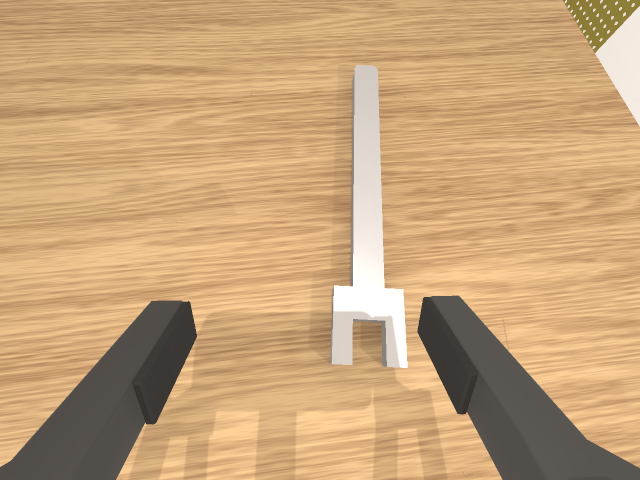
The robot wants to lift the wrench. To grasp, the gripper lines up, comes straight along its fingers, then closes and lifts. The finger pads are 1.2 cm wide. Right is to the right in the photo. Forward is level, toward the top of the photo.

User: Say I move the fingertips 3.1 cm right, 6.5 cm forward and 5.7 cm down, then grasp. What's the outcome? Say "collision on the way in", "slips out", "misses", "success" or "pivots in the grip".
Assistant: success

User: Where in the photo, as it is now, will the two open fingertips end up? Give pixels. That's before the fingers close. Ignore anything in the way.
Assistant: [312, 202] and [426, 201]

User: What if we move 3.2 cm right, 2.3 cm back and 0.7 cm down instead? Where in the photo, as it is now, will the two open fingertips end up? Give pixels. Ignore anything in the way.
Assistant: [315, 412] and [538, 405]

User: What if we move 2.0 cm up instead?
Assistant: [158, 306] and [453, 301]
